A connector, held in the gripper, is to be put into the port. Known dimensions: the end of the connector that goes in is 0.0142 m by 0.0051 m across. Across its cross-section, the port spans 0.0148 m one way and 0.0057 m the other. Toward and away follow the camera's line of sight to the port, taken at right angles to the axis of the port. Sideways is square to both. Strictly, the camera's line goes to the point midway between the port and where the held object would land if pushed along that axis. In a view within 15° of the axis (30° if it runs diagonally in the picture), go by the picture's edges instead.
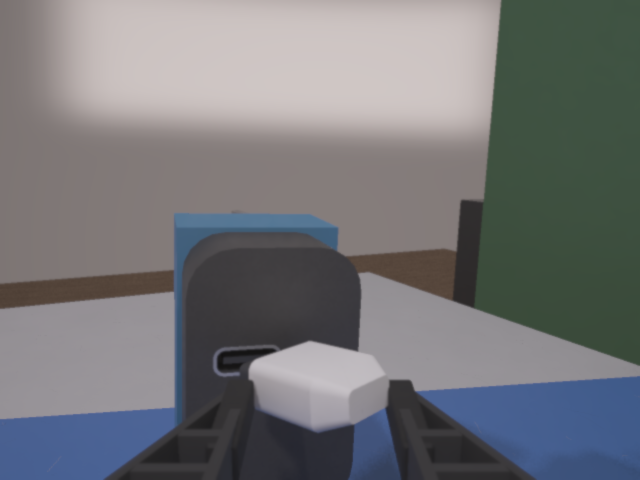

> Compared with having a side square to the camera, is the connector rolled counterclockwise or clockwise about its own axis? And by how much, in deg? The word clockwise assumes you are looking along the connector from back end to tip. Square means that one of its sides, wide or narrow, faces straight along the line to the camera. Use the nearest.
counterclockwise, 28°
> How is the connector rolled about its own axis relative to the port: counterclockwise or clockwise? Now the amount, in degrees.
counterclockwise, 3°
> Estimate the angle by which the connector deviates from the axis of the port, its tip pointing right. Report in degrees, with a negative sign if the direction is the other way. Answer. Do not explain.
-30
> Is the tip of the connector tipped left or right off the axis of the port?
left
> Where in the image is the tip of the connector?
(263, 367)
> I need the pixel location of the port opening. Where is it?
(247, 360)
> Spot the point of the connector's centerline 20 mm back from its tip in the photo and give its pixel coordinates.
(327, 386)
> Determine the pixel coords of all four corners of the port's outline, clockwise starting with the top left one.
(216, 351), (278, 347), (277, 369), (216, 374)
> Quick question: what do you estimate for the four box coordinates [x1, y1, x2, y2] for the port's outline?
[216, 347, 278, 374]
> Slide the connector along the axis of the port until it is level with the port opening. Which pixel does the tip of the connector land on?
(258, 357)
